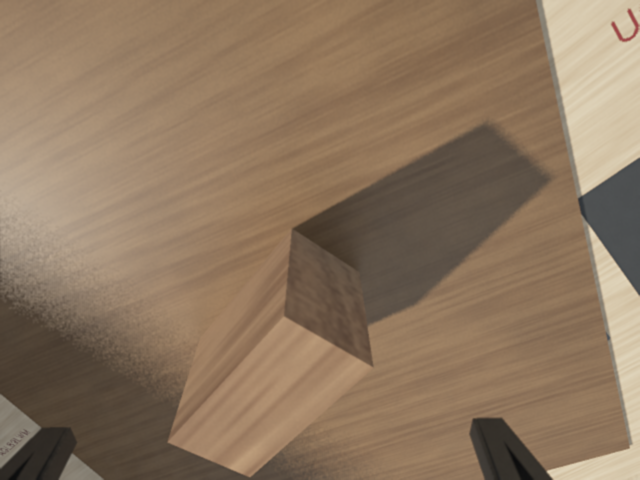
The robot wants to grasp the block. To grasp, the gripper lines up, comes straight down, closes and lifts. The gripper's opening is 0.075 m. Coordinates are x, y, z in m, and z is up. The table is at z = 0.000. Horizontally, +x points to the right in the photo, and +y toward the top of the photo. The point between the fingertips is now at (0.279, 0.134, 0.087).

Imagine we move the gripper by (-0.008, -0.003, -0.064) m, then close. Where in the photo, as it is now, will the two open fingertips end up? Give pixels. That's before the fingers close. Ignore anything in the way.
(143, 263) and (381, 257)

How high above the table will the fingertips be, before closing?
0.023 m

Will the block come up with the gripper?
No.
